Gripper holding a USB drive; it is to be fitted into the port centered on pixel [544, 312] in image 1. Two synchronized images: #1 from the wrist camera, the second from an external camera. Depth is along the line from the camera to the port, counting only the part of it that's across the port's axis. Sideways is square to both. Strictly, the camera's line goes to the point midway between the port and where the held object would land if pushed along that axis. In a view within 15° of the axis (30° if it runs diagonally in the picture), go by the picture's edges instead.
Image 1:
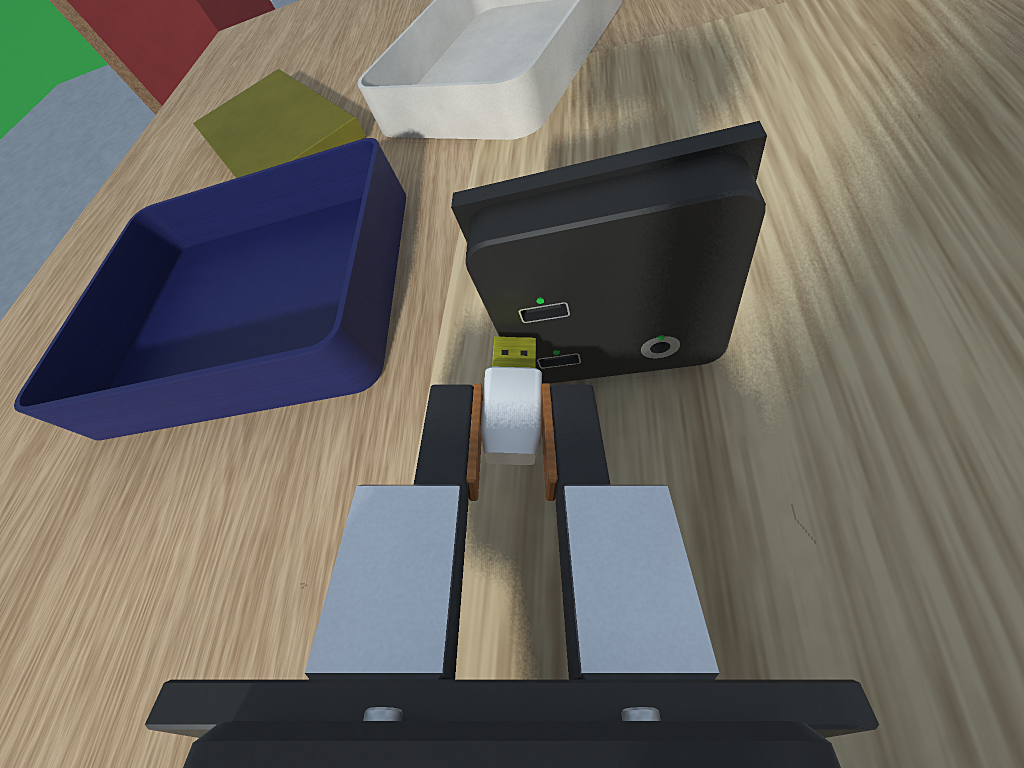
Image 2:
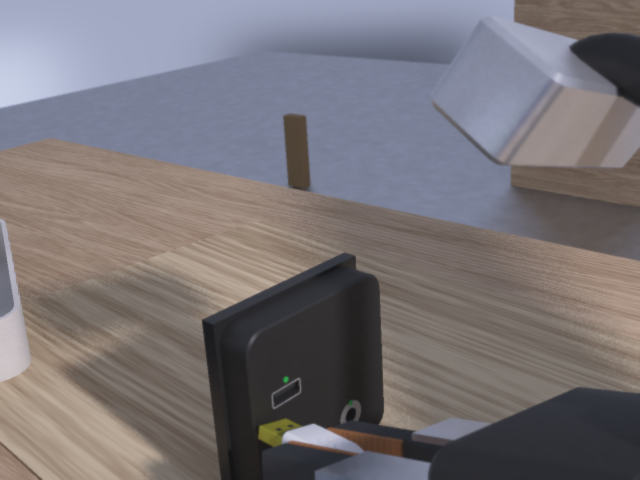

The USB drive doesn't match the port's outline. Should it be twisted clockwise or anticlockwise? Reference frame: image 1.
anticlockwise

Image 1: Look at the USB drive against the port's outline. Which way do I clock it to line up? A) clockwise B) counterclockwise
B

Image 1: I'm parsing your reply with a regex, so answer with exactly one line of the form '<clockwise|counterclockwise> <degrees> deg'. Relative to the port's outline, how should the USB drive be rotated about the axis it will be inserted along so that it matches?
counterclockwise 15 deg

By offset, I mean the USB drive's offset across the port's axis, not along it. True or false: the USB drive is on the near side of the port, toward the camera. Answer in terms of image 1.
False

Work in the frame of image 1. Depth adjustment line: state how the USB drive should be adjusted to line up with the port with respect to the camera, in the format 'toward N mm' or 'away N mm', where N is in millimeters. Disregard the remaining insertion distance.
toward 9.3 mm

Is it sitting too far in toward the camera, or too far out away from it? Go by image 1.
Too far out away from it

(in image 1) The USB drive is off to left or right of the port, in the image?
Left
